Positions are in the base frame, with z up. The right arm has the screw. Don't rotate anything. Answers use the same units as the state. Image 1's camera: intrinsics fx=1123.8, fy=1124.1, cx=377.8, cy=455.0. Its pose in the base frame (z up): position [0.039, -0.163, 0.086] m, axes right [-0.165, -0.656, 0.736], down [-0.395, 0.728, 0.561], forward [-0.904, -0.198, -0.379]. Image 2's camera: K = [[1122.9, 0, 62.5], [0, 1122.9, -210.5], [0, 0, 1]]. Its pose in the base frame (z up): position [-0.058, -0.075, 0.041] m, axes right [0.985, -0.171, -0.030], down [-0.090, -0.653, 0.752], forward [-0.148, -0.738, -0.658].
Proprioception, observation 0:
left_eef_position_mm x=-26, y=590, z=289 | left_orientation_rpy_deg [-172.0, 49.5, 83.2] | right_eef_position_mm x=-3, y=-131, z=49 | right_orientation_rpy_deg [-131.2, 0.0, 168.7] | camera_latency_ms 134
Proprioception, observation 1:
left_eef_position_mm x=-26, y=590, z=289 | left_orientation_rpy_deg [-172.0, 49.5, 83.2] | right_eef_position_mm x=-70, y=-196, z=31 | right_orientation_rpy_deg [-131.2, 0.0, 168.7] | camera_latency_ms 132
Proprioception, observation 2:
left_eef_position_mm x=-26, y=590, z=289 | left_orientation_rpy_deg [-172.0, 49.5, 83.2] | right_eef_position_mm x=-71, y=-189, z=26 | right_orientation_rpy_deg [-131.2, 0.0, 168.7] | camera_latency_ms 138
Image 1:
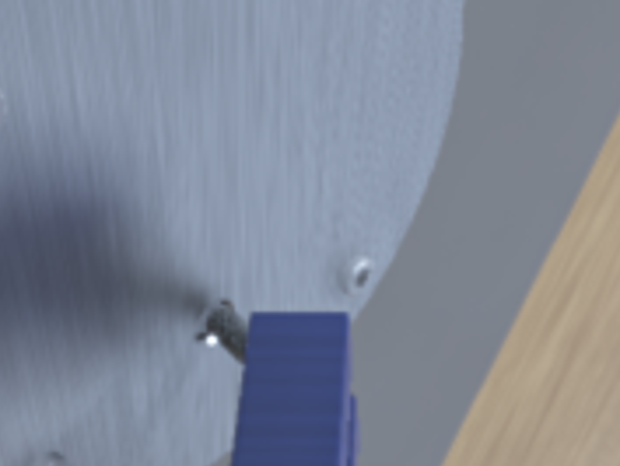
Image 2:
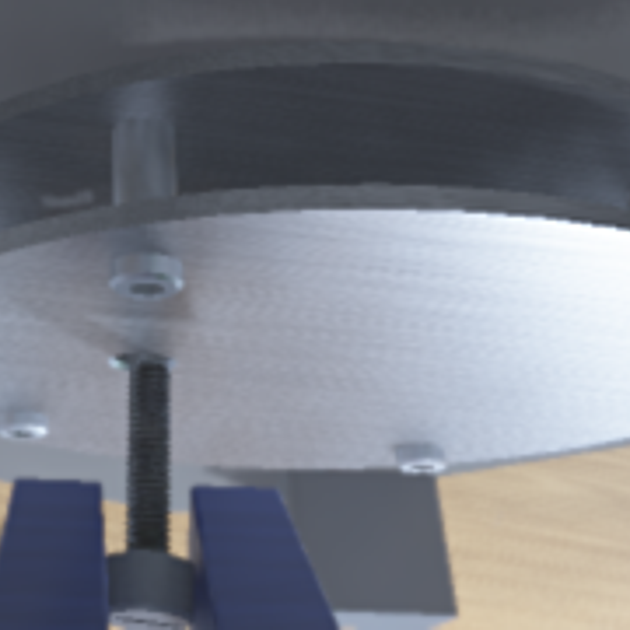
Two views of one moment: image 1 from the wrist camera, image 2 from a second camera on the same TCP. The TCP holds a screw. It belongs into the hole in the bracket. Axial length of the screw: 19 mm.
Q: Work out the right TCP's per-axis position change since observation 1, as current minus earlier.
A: x=-1, y=7, z=-5
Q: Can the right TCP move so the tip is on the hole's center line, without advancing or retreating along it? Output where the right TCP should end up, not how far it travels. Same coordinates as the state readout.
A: x=-72, y=-188, z=26
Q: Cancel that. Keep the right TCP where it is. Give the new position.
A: x=-71, y=-189, z=26
